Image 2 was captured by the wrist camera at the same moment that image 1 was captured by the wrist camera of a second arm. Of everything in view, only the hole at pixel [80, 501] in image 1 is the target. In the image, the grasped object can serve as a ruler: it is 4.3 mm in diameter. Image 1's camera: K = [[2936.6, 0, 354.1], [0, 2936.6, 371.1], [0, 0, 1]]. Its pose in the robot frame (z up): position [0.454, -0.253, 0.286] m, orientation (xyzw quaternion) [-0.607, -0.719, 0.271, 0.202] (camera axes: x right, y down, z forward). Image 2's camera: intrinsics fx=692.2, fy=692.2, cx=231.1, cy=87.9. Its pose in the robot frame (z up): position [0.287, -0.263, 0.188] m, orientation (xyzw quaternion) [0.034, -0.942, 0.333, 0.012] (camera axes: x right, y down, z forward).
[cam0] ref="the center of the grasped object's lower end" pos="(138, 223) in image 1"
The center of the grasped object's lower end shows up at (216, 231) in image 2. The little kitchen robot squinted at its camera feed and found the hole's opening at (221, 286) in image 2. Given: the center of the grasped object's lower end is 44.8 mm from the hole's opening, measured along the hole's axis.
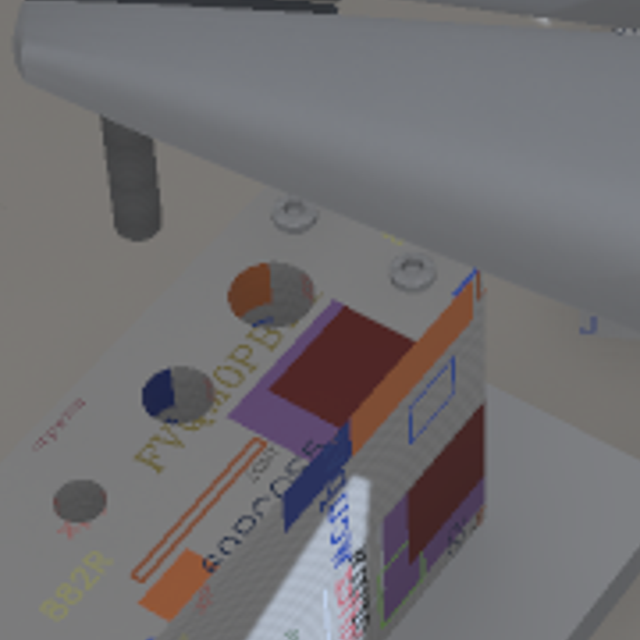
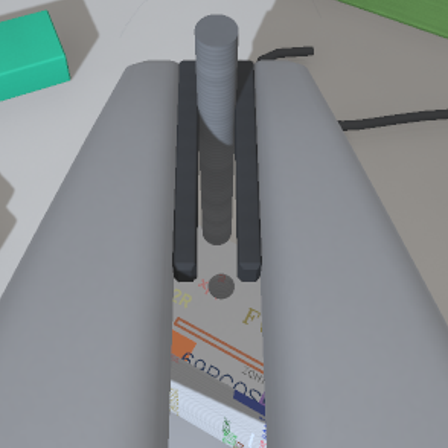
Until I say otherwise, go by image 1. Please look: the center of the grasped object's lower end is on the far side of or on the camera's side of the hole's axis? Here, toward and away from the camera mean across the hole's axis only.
camera's side
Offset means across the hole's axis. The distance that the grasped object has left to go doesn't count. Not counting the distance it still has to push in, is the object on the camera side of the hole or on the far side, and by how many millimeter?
On the camera side, 5.2 mm.
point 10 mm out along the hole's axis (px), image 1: (68, 439)
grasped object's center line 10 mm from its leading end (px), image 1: (129, 146)
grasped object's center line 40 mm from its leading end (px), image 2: (216, 54)
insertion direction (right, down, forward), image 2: [-0.05, 0.63, 0.78]
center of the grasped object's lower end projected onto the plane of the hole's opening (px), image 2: (210, 338)
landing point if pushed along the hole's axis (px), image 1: (181, 526)
